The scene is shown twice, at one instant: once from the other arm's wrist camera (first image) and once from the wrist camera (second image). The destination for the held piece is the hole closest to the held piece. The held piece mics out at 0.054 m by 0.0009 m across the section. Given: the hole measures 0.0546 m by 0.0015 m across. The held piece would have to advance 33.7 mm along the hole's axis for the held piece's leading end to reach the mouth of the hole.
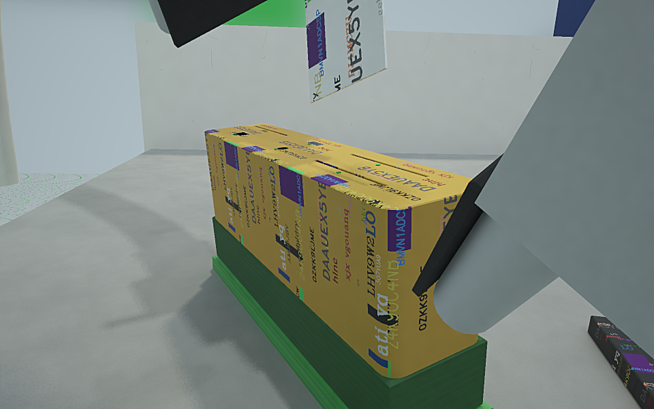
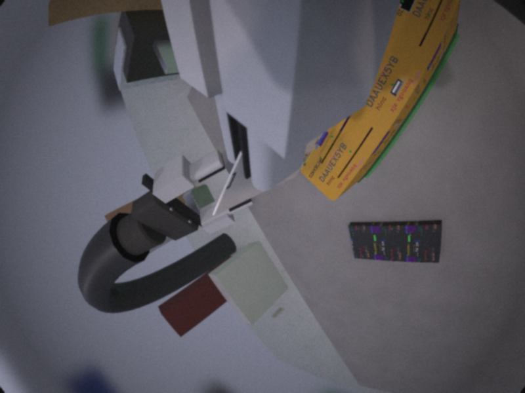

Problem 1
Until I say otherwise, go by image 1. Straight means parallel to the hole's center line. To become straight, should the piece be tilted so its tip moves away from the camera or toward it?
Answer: It should be tilted so its tip moves away from the camera.

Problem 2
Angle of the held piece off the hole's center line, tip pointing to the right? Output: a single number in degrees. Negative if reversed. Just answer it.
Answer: +1

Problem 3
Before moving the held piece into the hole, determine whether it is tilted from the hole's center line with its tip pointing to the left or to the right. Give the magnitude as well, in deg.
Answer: right, 1°
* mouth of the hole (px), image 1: [346, 171]
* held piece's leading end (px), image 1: [343, 88]
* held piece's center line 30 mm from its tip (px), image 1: [339, 12]
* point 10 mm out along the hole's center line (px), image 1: [345, 147]
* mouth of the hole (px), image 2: [335, 139]
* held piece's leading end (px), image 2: [314, 145]
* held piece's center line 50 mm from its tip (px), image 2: [285, 149]
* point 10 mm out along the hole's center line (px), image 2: [330, 141]
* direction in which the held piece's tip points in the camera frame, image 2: [0.51, -0.26, 0.82]
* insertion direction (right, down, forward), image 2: [0.72, -0.36, 0.60]
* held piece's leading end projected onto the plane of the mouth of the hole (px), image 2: [335, 139]
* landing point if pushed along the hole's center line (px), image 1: [346, 171]

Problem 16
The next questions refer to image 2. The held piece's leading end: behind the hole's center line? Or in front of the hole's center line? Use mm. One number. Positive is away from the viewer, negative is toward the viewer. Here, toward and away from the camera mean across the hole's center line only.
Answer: -0.2
